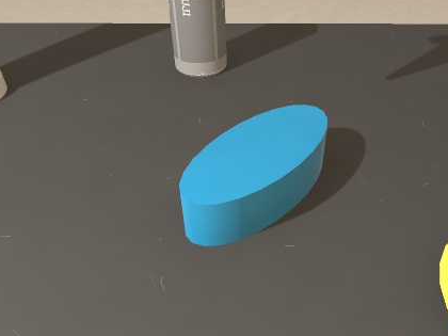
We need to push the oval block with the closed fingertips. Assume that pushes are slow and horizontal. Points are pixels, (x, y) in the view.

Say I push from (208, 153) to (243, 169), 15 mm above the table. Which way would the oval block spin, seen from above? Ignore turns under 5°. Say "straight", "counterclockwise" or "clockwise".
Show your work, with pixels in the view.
In the view, it goes mostly right.
The center of mass is at (258, 170). Projected to the push's height, it's at (258, 176).
The push's line passes through the center of mass.
Pushing right, through the center of mass, slides it with almost no turn.
Answer: straight
